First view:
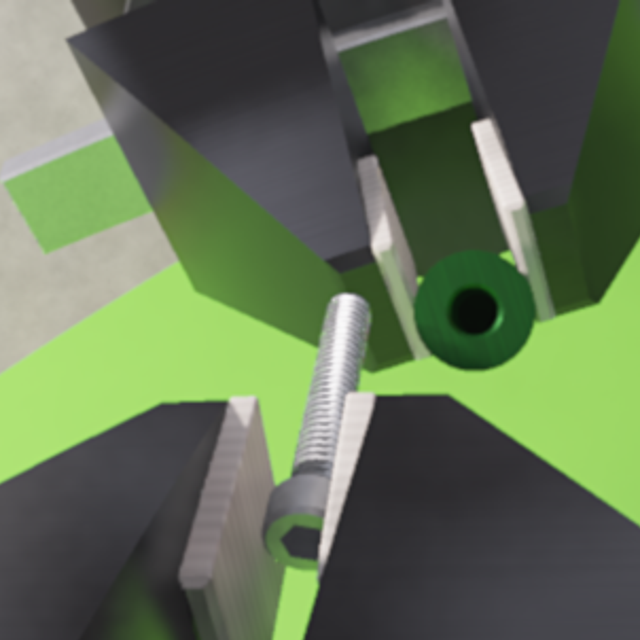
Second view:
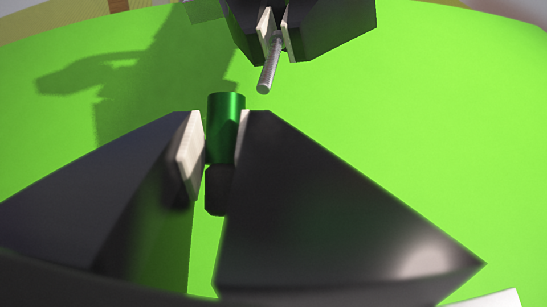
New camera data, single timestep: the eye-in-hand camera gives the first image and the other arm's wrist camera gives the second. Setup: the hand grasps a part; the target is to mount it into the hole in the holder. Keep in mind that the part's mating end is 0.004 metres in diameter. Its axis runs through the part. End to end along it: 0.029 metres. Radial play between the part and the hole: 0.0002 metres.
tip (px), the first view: [349, 311]
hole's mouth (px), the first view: [474, 311]
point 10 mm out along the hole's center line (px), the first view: [471, 308]
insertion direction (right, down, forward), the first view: [0.01, -0.20, 0.98]
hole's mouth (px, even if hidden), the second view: [226, 97]
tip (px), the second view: [262, 89]
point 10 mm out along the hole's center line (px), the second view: [228, 65]
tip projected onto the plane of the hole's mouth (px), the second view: [262, 93]
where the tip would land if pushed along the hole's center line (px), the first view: [351, 312]

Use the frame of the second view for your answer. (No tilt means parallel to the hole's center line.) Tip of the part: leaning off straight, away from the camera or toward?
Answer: Toward

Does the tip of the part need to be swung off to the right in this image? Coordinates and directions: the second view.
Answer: Yes.

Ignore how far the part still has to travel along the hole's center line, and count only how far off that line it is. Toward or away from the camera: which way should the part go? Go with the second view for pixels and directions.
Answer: Away from the camera

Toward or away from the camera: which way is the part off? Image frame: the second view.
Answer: Toward the camera
